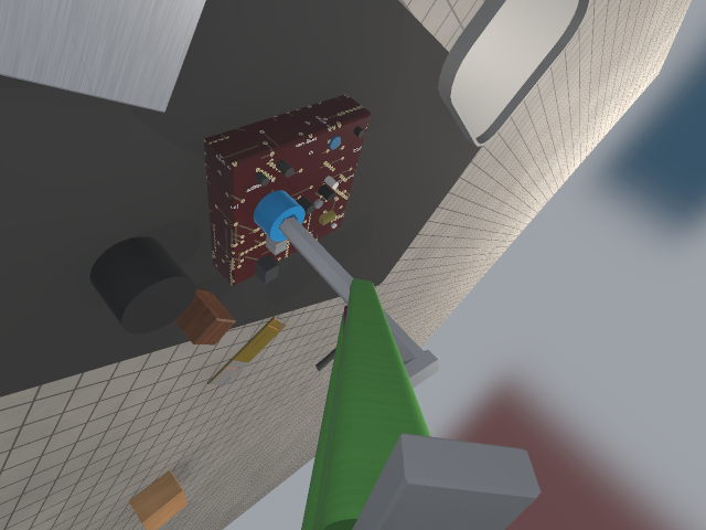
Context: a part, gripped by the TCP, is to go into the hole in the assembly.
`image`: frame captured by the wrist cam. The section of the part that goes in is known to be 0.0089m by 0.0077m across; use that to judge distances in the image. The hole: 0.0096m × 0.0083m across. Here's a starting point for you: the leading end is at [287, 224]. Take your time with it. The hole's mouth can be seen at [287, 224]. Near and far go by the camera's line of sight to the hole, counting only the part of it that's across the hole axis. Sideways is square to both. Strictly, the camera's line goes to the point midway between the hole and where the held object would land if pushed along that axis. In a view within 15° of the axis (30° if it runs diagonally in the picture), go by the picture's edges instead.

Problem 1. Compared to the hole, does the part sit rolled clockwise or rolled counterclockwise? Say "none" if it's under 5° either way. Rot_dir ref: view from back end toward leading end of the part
clockwise

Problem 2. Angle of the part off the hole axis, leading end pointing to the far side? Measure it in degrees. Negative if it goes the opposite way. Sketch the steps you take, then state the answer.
If it were straight, the part would be seen about 60° from end-on
It's seen about 52° from end-on
Its back end leans 60 - 52 = 8° to the near side, so its leading end points to the far side
=> 8
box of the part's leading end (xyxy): [280, 217, 294, 231]
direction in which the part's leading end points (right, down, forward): [-0.62, -0.63, 0.47]
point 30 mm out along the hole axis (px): [334, 269]
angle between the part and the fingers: 42°

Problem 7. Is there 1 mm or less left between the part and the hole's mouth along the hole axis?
yes
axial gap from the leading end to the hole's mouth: 0.6 mm
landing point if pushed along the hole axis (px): [286, 223]
